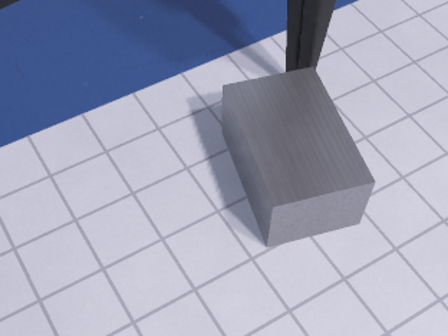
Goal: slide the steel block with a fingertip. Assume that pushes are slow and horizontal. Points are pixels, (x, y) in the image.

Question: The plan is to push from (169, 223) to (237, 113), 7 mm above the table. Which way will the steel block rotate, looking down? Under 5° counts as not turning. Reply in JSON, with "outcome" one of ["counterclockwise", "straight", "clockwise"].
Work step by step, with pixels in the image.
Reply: In the image, it goes mostly up.
The center of mass is at (290, 154). Projected to the push's height, it's at (289, 165).
The push's line passes left of the center of mass.
Pushing up, left of the center of mass, turns it clockwise.
Answer: {"outcome": "clockwise"}
